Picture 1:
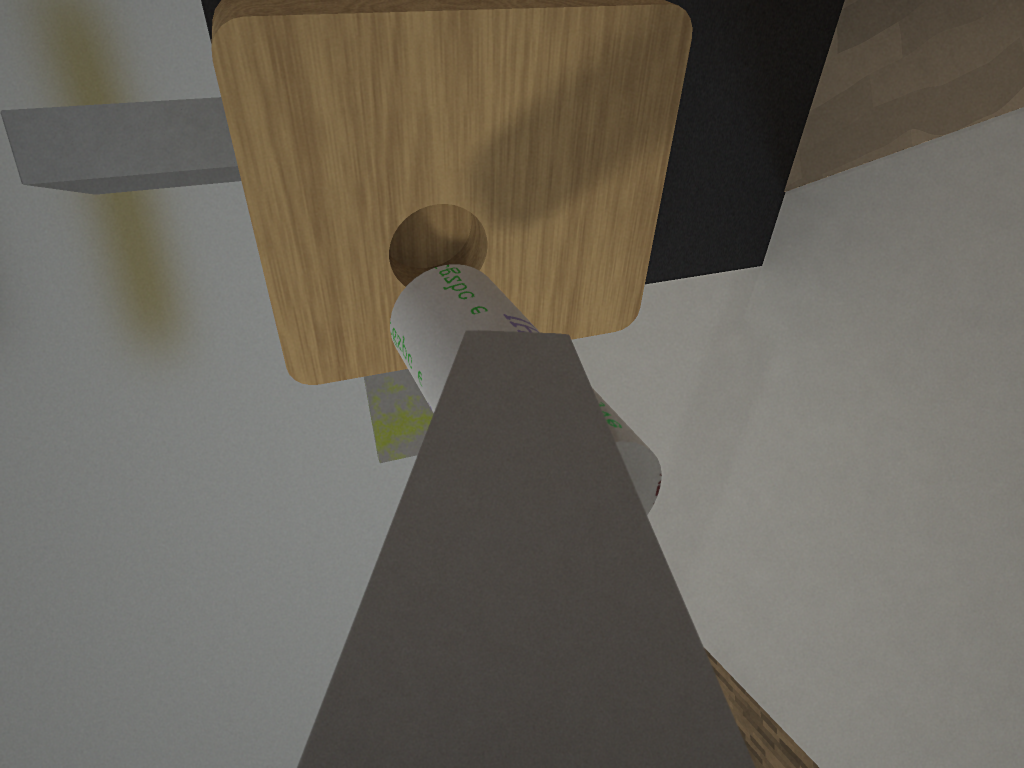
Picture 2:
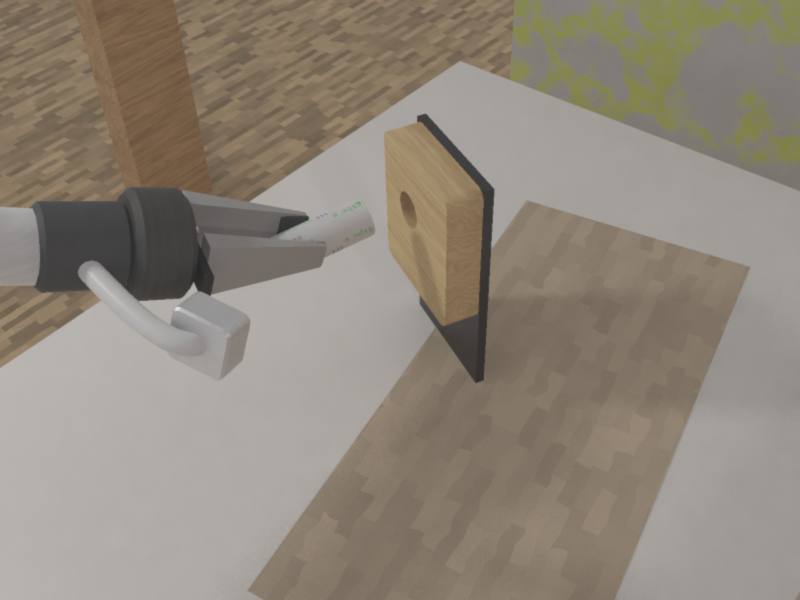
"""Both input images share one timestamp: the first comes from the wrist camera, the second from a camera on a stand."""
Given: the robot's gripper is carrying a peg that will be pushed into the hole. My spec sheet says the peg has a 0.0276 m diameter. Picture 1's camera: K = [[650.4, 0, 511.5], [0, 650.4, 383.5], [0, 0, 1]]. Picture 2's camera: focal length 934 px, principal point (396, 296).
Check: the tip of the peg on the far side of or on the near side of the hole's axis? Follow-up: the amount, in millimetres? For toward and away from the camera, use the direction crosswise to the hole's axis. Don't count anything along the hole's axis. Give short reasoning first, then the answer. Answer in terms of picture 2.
Picture 2: tip at (365, 216), hole at (408, 210)
Picture 1: tip at (447, 318), hole at (439, 251)
Let g be the gap along the axis, d the offset away from picture 2's camera, and s the offset downward in picture 2
s ≈ -4.5 mm
In picture 2 it looks 29.6 mm out along the axis: 0.95 g + 0.33 d = 29.6
In picture 1 it looks 14.5 mm out along the axis: 0.52 g + 0.81 d - 0.27 s = 14.5
Solving: g = 32.8 mm, d = -4.6 mm
Answer: Near side, 4.6 mm
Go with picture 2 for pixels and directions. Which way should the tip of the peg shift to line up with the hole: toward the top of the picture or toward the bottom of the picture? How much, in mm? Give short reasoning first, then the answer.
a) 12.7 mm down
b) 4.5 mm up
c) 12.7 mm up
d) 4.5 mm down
Tip at (365, 216), hole at (408, 210)
Gap along the axis ≈ 32.9 mm
Pushed straight in, it lands at (408, 203)
Its miss has a component of 6.4 px toward the top of the picture
Scale that way ≈ 1.43 px/mm
Offset = 6.4 / 1.43 = 4.5 mm
Answer: d
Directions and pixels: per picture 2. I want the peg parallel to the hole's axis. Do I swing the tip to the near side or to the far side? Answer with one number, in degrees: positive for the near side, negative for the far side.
0
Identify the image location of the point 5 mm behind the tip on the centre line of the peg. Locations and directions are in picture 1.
(454, 328)
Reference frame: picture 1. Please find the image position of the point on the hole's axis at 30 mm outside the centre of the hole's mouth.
(469, 309)
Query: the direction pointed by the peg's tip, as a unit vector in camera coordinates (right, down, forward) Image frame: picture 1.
[-0.42, -0.54, 0.73]
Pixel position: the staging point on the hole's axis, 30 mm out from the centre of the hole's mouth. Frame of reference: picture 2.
(369, 222)
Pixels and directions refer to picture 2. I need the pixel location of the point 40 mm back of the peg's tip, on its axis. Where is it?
(313, 240)
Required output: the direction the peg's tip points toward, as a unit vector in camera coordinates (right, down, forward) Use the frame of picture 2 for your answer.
[0.87, -0.42, 0.27]
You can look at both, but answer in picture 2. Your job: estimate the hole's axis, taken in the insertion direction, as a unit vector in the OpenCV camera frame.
[0.91, -0.31, 0.29]
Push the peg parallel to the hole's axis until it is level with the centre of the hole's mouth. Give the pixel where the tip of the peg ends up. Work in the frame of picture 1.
(416, 253)
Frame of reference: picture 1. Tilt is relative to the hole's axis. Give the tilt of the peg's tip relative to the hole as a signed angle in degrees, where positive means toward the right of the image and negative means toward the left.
-7°
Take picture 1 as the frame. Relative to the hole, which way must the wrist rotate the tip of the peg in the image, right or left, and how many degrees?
Right, 7 degrees
